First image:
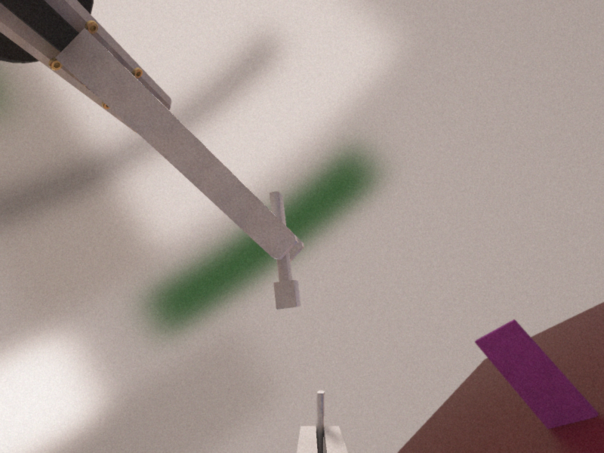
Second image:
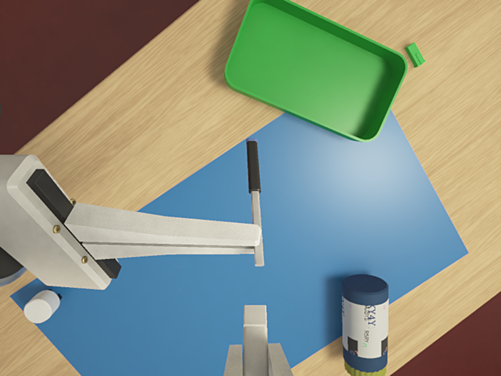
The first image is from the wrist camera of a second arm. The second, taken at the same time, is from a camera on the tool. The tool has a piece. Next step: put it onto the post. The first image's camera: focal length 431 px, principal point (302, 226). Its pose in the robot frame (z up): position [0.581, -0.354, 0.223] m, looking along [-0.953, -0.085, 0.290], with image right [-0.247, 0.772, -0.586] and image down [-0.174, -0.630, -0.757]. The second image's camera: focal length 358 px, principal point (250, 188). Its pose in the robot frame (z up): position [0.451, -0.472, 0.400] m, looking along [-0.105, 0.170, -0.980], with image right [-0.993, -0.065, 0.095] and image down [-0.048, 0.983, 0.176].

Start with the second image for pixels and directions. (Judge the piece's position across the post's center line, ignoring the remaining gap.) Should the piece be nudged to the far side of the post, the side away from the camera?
Yes
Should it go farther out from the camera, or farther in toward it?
Farther out from the camera, 11.8 mm.
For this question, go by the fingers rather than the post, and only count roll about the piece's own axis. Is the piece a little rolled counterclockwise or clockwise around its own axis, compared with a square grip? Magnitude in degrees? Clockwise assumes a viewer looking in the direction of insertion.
0°
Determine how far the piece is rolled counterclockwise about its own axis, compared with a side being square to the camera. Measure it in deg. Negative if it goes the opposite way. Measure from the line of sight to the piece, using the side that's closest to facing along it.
-2
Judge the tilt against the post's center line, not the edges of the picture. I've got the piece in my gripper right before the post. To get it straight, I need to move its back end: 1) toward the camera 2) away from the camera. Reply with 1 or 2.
2
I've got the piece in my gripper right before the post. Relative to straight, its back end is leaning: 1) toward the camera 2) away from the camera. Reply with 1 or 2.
1
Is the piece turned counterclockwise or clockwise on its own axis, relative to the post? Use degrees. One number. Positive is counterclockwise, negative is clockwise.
0
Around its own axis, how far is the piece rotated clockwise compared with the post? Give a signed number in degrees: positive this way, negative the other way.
0
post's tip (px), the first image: (320, 392)
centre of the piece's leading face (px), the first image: (288, 307)
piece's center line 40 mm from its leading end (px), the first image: (276, 199)
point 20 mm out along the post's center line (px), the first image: (321, 333)
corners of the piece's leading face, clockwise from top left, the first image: (276, 309), (281, 308), (301, 306), (296, 307)
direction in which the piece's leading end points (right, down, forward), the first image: [0.12, 0.98, -0.16]
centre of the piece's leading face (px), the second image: (254, 309)
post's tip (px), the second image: (259, 265)
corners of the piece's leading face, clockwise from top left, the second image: (243, 304), (266, 304), (265, 313), (243, 313)
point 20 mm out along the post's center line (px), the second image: (261, 300)
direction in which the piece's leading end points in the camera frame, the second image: [0.00, -0.65, 0.76]
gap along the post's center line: 28.9 mm
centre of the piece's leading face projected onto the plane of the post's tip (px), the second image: (252, 254)
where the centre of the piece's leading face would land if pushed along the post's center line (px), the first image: (286, 392)
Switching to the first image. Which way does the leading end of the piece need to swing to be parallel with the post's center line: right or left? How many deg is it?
left, 9°
